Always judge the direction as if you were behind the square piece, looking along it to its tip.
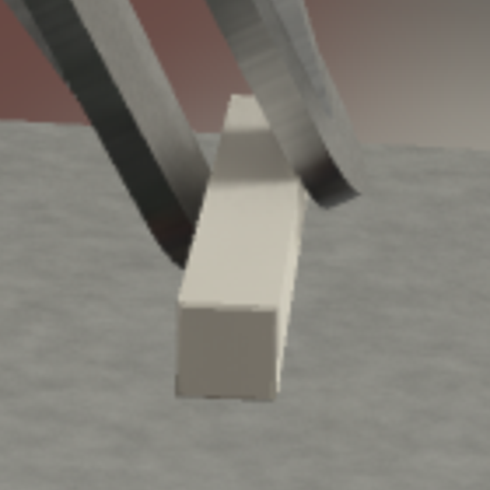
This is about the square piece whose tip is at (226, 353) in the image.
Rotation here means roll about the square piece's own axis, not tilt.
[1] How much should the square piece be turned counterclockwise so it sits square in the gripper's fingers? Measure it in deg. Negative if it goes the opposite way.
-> -28
